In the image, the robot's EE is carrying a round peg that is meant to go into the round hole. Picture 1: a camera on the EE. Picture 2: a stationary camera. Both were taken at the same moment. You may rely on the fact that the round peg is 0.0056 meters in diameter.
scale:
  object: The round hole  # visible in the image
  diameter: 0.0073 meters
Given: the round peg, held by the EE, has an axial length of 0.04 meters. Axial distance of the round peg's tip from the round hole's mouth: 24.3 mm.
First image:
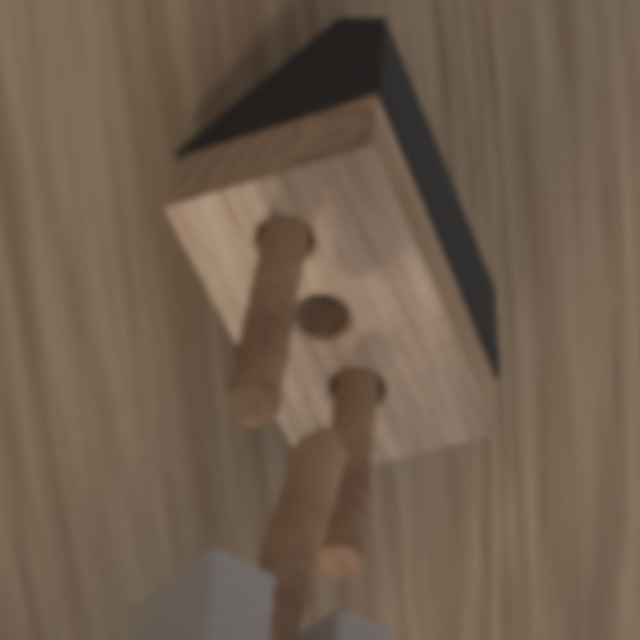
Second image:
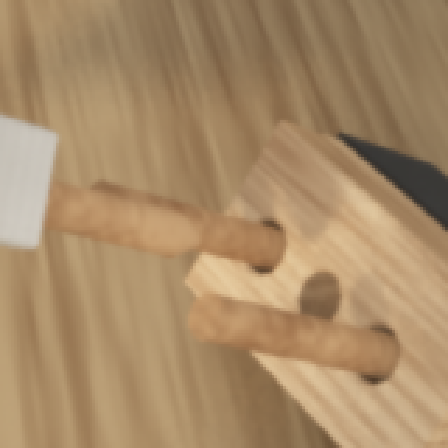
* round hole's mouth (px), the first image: (321, 318)
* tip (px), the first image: (325, 434)
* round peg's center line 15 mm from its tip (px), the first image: (299, 523)
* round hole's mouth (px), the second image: (317, 298)
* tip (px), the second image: (195, 239)
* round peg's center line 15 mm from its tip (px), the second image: (96, 215)
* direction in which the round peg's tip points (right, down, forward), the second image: [0.78, 0.23, 0.59]
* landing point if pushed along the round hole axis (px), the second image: (323, 273)
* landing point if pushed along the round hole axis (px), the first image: (340, 304)
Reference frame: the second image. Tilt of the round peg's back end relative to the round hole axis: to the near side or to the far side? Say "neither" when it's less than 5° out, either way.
far side
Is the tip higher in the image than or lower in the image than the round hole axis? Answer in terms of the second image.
higher
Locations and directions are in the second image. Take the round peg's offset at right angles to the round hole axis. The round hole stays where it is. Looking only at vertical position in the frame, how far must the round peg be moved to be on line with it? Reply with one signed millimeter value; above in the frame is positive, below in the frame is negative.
-3.4 mm
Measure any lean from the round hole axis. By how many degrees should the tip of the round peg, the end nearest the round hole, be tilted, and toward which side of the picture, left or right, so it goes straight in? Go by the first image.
6° to the left
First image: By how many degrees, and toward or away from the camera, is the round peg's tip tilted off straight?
4 degrees, away from the camera.
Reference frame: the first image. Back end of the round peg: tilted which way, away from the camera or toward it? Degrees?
Toward the camera, 4°
